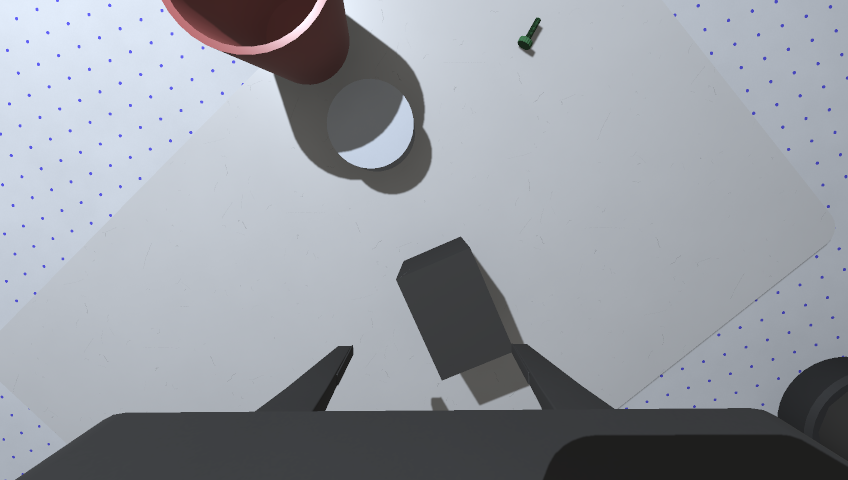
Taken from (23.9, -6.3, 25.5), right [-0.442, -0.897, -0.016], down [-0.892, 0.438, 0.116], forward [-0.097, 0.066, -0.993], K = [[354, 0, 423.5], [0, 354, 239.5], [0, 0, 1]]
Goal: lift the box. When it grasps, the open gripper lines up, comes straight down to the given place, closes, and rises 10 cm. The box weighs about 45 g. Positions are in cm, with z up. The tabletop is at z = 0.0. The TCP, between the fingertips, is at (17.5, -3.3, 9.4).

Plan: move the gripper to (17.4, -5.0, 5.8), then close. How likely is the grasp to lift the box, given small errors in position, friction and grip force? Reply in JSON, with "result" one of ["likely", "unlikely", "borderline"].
{"result": "borderline"}

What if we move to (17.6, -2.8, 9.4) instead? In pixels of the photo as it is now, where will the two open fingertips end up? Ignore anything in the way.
(342, 353) and (499, 351)

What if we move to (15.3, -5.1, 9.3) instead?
(407, 372) and (564, 371)
